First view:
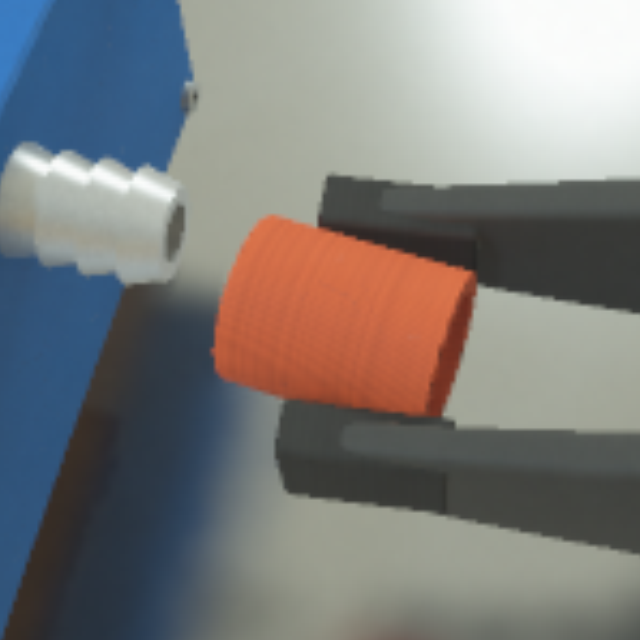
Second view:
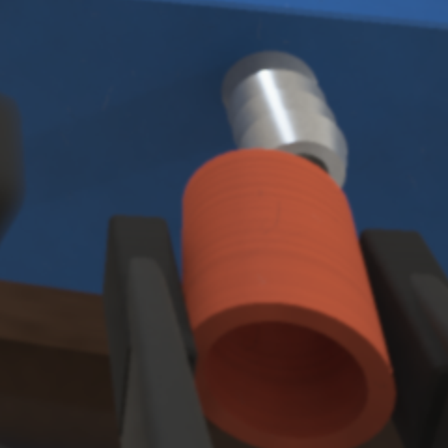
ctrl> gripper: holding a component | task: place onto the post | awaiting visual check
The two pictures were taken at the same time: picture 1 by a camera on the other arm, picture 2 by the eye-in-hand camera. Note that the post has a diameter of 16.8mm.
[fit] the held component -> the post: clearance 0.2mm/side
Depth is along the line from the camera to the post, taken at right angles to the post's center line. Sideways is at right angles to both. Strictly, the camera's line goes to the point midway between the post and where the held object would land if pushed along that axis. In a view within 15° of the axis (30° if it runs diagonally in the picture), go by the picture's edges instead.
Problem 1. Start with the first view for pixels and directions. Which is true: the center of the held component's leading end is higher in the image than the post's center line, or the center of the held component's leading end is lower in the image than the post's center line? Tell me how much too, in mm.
lower, 6.4 mm
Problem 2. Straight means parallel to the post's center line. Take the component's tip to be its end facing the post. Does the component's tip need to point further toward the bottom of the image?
Yes
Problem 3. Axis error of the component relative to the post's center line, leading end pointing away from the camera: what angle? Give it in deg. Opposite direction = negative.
4
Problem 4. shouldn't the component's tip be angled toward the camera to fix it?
yes
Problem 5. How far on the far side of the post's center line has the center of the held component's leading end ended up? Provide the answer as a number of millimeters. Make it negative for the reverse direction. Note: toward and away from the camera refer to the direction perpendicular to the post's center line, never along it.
-6.4
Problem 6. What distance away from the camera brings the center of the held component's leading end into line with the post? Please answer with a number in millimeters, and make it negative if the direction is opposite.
6.4
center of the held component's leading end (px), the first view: (248, 296)
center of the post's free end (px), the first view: (175, 233)
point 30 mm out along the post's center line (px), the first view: (391, 274)
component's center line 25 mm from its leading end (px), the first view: (432, 352)
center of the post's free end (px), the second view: (300, 175)
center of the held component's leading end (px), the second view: (264, 213)
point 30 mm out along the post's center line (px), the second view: (362, 338)
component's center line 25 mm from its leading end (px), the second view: (281, 363)
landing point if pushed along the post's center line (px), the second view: (246, 155)
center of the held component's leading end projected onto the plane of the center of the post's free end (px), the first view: (153, 276)
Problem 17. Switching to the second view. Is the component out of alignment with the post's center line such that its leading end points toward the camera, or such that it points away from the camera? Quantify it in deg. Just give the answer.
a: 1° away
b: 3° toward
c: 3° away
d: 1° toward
c
